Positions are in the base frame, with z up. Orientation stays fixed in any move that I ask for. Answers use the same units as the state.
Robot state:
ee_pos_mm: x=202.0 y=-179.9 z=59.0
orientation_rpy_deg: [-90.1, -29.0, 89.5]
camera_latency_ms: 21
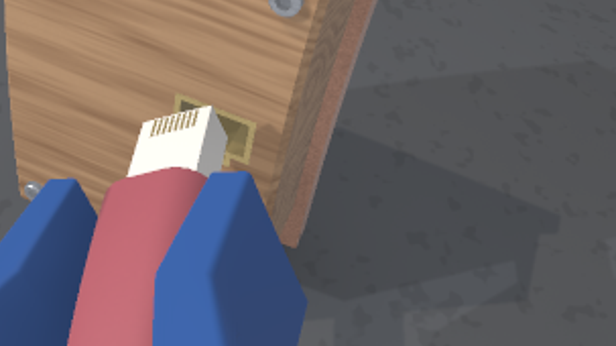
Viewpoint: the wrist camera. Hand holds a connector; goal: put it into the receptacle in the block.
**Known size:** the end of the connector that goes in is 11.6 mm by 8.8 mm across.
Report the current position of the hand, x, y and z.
x=202.0 y=-179.9 z=59.0
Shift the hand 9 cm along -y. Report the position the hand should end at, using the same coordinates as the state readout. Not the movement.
x=202.0 y=-269.9 z=59.0
